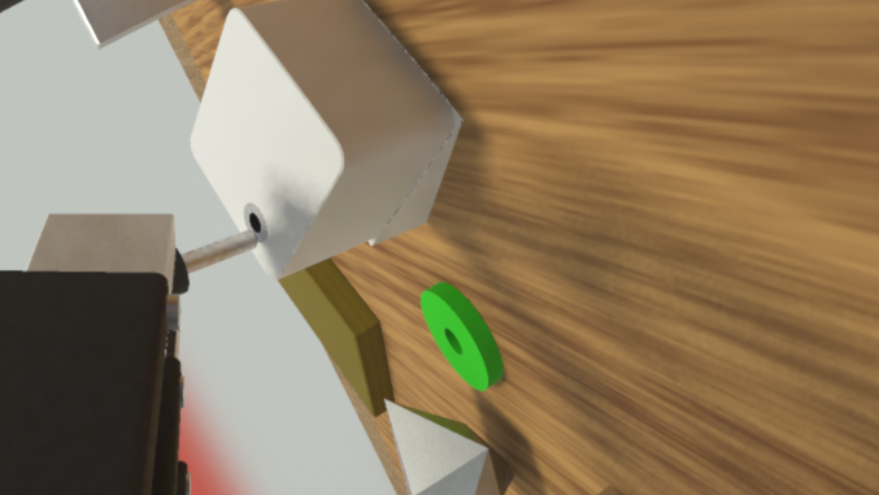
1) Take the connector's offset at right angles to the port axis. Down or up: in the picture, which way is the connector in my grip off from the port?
down

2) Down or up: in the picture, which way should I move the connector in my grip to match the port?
up

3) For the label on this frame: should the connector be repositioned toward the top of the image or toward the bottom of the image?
Top
